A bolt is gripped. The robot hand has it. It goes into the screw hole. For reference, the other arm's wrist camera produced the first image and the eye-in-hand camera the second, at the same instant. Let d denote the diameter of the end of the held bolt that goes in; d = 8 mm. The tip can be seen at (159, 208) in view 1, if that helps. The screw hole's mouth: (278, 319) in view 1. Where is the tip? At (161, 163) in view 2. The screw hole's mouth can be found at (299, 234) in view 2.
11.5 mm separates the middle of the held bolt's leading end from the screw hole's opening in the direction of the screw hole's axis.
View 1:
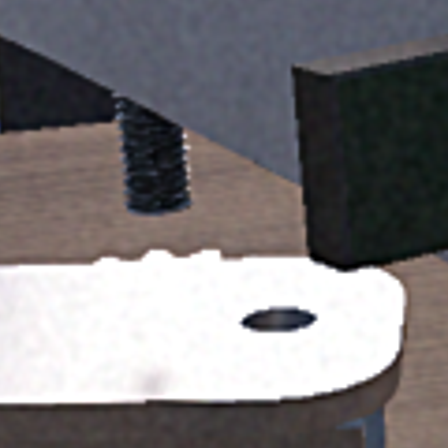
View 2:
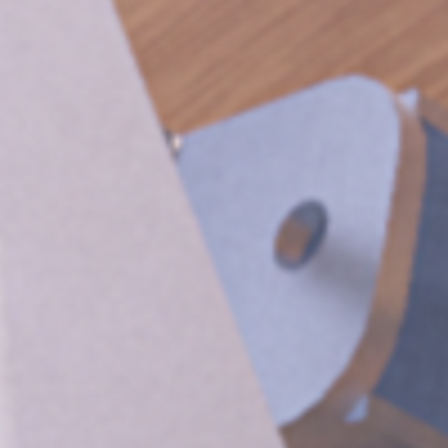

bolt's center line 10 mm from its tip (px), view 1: (151, 124)
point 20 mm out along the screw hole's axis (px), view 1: (269, 152)
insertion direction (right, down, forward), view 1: [0.05, 0.97, 0.22]
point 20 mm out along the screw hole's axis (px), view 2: (166, 155)
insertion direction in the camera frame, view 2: [0.81, 0.50, 0.32]
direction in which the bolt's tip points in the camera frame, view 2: [0.81, 0.54, 0.25]
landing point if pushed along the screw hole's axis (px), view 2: (232, 206)
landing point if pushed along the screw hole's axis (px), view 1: (165, 301)
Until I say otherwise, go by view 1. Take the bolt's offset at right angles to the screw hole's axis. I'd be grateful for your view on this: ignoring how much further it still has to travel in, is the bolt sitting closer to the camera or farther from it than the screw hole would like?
farther
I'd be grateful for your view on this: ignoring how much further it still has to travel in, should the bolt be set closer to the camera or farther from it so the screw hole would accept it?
closer
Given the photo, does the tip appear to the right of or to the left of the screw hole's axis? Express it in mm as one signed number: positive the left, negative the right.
13.0
